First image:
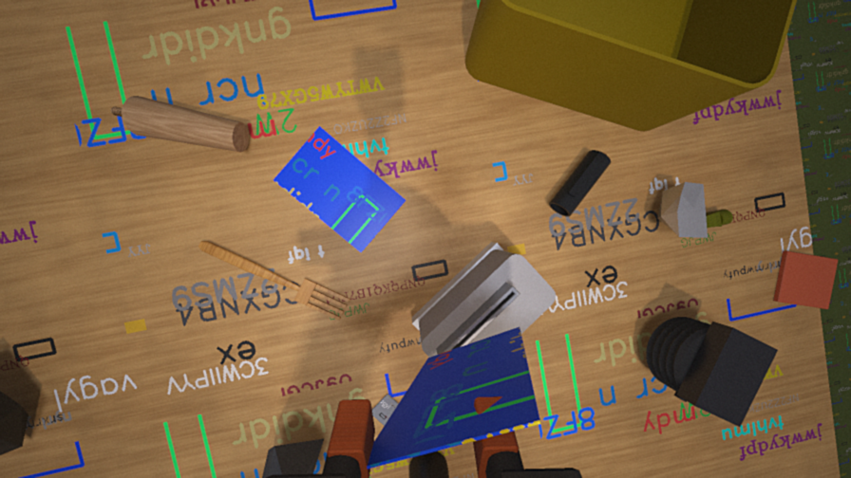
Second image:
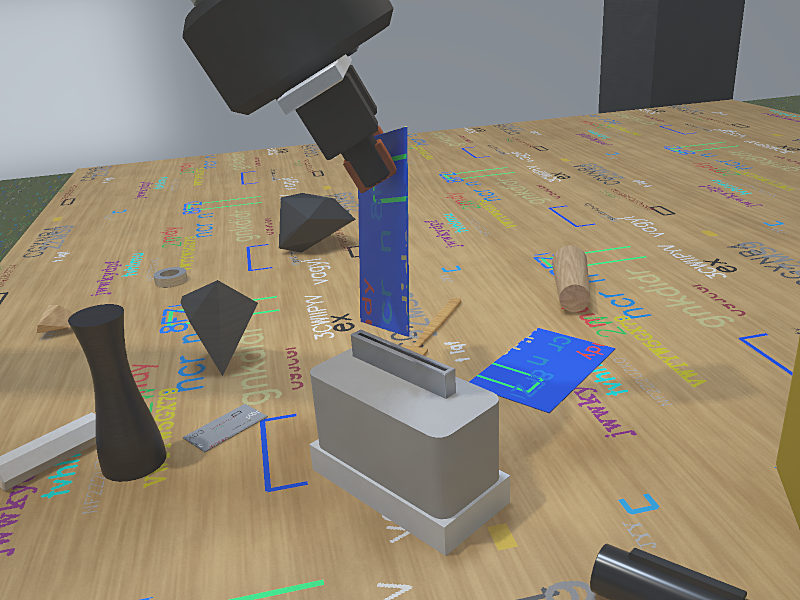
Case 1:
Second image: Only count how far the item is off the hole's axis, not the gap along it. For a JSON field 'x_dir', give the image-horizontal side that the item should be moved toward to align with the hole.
right
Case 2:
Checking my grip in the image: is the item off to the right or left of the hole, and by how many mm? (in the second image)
Left, 6.9 mm
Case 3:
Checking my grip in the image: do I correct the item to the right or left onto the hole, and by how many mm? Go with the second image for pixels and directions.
Right, 6.9 mm
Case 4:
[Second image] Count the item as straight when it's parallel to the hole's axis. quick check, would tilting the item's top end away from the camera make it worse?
yes
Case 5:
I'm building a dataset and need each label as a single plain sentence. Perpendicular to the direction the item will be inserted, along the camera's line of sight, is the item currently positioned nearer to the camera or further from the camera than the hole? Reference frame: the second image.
It is positioned further from the camera.
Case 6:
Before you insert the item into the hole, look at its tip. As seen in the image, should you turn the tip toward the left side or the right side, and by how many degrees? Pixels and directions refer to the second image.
The right side, 3 degrees
